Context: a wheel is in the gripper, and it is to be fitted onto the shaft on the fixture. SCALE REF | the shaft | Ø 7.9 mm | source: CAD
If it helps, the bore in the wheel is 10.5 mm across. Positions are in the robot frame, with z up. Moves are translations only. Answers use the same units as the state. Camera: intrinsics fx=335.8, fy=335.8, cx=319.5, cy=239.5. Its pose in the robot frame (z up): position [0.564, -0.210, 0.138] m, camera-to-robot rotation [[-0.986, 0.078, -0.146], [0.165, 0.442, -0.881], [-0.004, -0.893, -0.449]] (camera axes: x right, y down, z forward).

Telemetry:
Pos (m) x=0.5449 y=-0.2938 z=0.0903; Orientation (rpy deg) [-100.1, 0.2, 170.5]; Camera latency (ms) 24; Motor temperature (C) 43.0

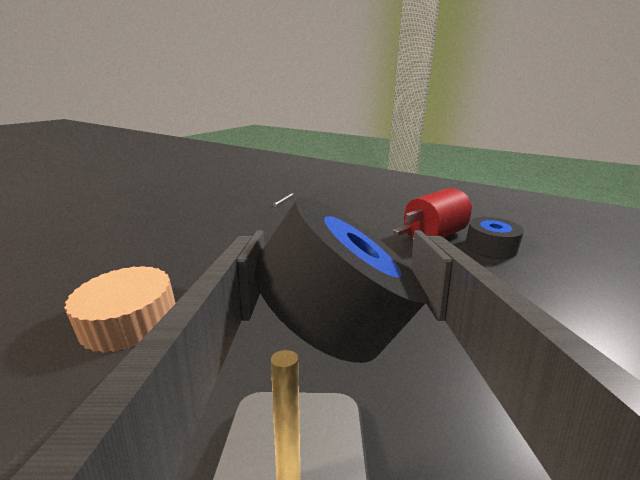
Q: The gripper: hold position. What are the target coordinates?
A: x=0.5449 y=-0.2938 z=0.0903
